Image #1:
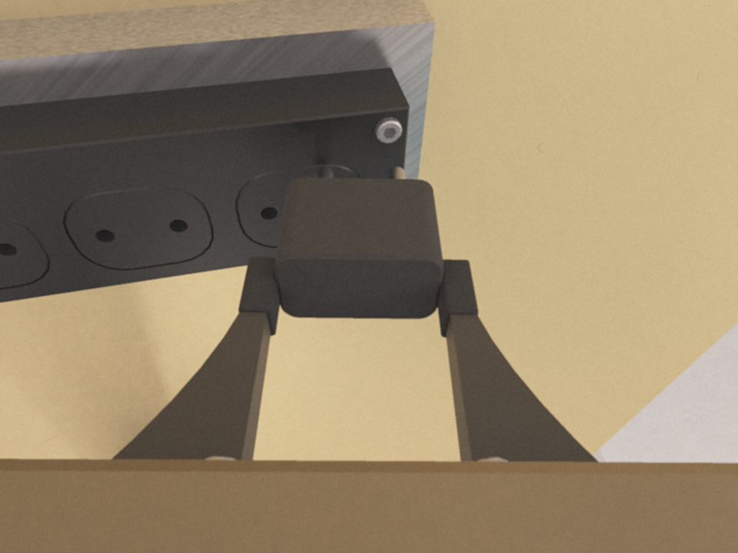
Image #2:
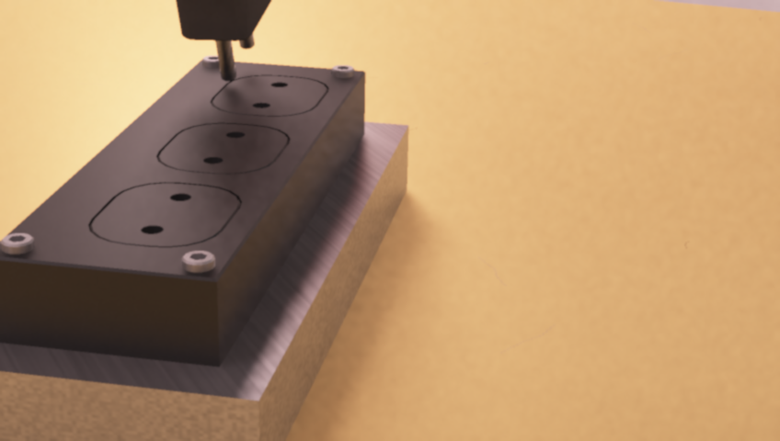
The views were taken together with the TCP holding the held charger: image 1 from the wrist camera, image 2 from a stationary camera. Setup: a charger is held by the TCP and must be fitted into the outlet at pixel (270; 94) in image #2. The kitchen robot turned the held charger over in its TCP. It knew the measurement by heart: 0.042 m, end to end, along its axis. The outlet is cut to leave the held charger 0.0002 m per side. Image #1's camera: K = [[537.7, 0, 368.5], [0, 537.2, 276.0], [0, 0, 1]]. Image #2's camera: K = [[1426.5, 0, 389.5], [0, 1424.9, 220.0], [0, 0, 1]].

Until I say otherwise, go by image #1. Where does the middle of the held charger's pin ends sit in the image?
(360, 172)
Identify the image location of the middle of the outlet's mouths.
(303, 208)
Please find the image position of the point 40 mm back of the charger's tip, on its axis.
(359, 285)
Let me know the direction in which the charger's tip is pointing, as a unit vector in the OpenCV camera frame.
[0.00, -0.73, 0.68]
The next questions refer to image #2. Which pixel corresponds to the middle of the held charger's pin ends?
(238, 62)
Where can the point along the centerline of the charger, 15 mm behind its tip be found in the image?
(231, 14)
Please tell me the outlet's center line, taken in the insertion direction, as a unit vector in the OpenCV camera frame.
[-0.02, 0.92, 0.39]
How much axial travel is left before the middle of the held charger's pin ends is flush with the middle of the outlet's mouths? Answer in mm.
3.7 mm
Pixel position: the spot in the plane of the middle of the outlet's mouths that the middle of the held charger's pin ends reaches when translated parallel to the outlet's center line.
(238, 74)
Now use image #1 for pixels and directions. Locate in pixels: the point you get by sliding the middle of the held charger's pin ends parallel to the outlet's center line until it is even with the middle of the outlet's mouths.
(357, 163)
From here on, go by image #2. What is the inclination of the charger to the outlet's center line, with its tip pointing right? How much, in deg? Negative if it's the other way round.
+6
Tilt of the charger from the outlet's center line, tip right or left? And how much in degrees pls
right, 6°
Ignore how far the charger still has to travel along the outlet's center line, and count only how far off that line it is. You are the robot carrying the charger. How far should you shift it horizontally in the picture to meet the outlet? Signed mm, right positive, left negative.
+8.7 mm
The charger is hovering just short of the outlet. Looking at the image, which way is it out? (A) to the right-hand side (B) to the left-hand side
B
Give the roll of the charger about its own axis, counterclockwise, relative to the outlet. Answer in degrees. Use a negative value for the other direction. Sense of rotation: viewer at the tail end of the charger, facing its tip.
-1
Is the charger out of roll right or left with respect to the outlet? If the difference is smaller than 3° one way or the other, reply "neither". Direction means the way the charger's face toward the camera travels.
neither
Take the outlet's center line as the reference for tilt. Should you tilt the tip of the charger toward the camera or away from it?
toward
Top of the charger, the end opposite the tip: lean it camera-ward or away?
Away
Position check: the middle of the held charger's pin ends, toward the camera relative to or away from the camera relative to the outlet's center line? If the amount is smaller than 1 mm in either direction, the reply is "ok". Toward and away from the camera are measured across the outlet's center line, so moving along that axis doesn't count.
away
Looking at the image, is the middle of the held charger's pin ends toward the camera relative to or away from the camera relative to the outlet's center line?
away
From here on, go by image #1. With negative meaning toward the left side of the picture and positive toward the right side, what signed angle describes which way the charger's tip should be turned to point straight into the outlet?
-12°
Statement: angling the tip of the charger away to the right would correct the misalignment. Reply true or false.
false
